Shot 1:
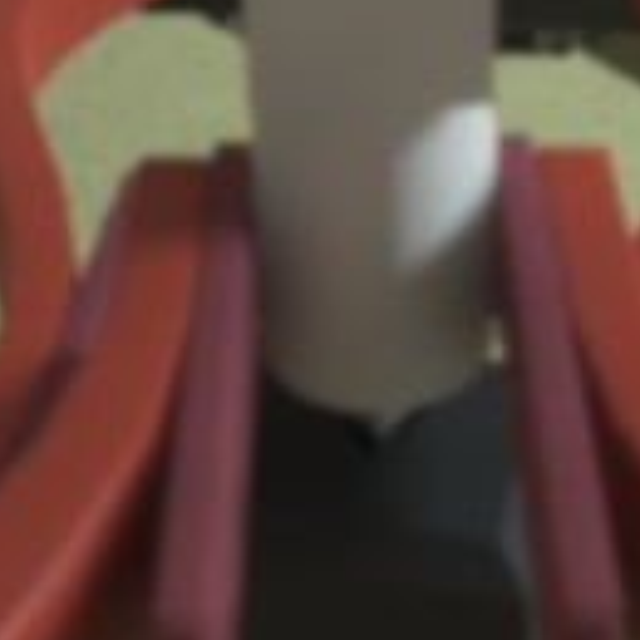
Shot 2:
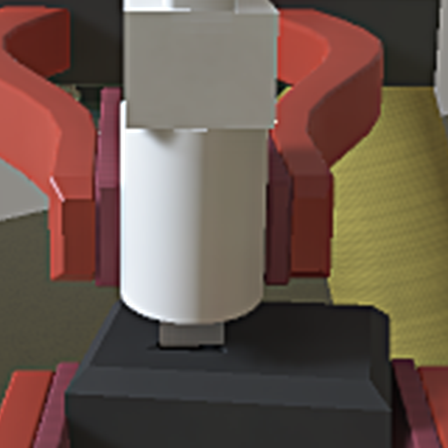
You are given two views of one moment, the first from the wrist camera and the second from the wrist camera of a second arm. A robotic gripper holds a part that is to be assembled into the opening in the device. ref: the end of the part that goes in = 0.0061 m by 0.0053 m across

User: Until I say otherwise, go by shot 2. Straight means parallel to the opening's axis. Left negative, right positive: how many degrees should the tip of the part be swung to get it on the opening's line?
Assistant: 2°

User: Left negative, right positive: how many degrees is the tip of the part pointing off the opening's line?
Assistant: -2°

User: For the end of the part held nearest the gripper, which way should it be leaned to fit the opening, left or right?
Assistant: left

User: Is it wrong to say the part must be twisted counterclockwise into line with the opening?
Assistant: Yes
